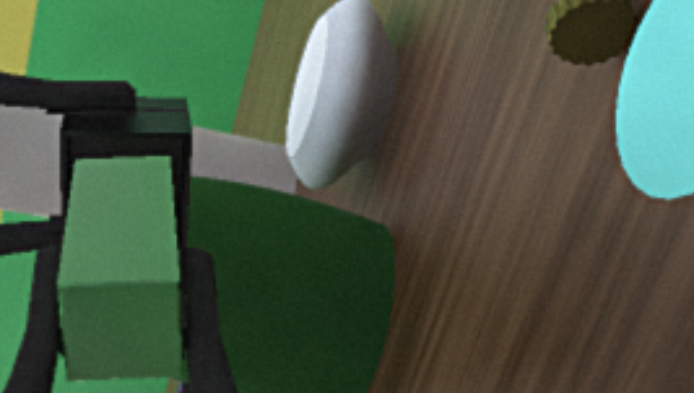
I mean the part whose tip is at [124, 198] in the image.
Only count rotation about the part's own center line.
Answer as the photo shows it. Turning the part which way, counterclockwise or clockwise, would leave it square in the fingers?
Clockwise

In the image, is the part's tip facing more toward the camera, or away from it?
Away

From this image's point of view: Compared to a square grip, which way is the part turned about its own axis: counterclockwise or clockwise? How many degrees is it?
Counterclockwise, 4°
